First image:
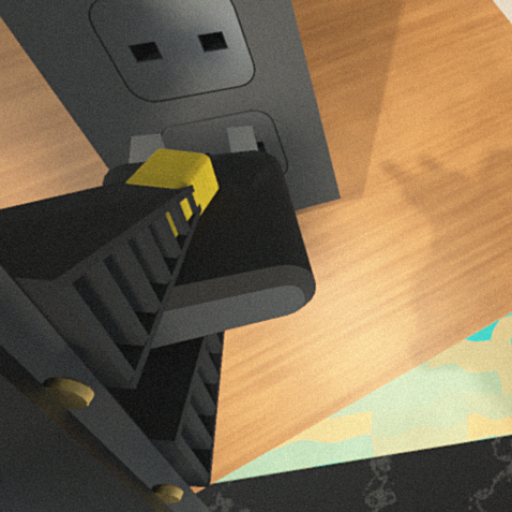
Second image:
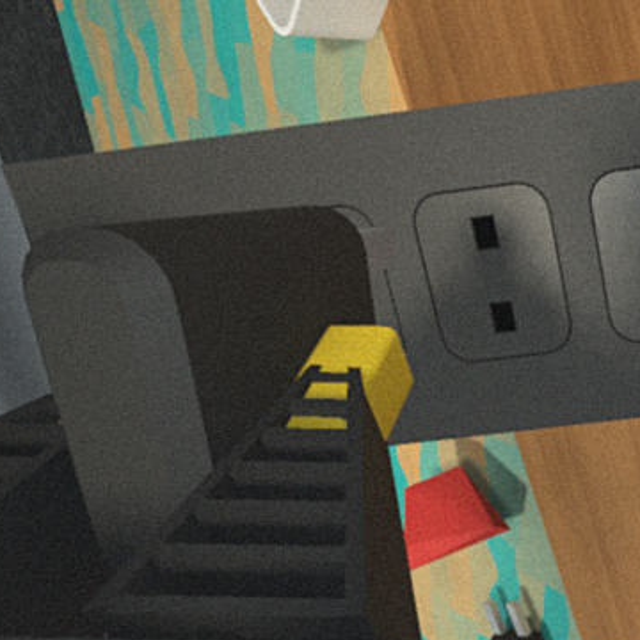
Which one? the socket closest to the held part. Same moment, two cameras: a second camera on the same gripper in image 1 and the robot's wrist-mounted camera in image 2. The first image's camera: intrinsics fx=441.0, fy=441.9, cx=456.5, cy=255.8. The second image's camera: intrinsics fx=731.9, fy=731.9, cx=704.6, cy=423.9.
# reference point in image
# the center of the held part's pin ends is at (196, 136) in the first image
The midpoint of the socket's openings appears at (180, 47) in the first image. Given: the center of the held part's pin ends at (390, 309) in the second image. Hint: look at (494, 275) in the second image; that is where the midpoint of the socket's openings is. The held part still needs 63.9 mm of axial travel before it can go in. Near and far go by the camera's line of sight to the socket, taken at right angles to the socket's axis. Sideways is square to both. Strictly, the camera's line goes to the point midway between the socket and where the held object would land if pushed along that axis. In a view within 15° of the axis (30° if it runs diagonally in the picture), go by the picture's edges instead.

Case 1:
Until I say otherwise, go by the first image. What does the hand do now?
Roll the held part 8° counterclockwise, as seen from its rear end. Shift the held part 2.7 mm left and 1.0 mm to the far side. Then push it straight in.

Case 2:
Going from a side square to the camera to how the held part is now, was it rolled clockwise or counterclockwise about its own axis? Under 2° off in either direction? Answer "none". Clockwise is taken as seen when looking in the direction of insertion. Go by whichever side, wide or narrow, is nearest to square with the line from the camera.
Counterclockwise
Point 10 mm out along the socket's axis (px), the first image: (180, 58)
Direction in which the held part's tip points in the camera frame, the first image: [-0.41, -0.68, 0.62]
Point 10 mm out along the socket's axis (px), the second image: (483, 281)
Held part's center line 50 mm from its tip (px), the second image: (207, 391)
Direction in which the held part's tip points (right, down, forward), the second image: [0.01, -0.33, 0.94]
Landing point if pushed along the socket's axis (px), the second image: (491, 264)
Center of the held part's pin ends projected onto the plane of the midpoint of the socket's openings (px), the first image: (188, 45)
